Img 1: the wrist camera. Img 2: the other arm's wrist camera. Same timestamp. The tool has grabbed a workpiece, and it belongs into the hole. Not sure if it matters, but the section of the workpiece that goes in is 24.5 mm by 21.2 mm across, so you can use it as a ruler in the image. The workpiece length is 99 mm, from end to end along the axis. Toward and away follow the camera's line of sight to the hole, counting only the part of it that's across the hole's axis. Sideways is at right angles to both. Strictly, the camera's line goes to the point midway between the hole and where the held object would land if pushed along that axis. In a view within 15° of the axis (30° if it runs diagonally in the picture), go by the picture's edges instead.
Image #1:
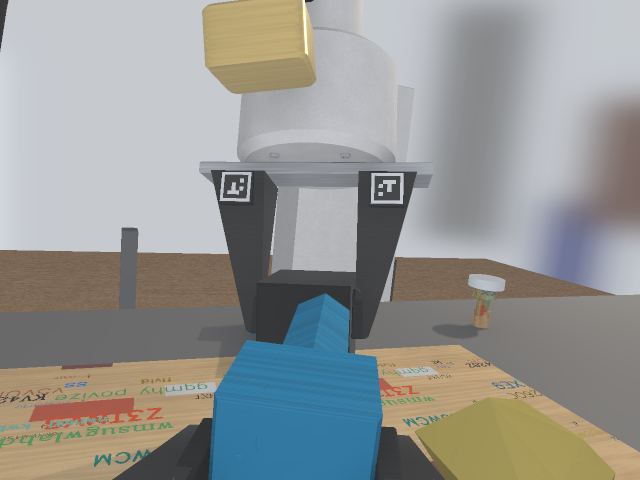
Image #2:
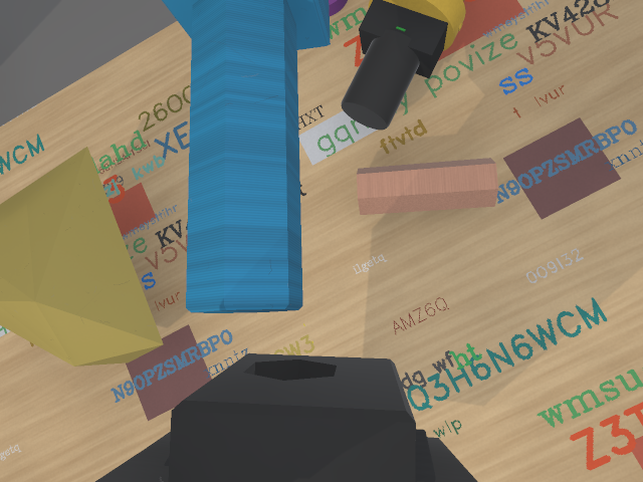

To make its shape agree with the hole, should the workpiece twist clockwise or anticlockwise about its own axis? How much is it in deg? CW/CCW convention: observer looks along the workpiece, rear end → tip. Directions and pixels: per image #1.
6° anticlockwise
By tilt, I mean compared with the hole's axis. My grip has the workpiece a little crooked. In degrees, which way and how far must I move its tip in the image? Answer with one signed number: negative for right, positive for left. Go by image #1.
-6°
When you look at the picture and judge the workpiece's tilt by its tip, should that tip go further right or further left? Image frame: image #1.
The tip should go further right.
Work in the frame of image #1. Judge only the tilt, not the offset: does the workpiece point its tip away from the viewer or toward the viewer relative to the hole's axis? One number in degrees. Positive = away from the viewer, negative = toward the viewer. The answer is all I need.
-4
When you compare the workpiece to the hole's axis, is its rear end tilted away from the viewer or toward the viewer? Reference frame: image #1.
Away
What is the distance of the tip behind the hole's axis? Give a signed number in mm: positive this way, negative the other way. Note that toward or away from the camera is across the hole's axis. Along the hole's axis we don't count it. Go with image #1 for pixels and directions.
-21
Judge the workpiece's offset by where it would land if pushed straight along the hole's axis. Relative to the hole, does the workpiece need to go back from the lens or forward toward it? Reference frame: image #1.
Back from the lens, 21 mm.
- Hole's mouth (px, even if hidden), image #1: (311, 355)
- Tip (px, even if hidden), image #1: (322, 320)
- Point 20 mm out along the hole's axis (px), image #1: (303, 369)
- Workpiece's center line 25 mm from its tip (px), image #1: (317, 343)
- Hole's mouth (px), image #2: (292, 368)
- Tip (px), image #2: (246, 311)
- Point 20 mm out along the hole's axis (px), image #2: (294, 287)
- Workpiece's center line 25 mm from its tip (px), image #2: (246, 195)
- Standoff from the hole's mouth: 16 mm
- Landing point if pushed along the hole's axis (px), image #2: (244, 387)
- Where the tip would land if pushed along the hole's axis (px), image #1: (327, 312)
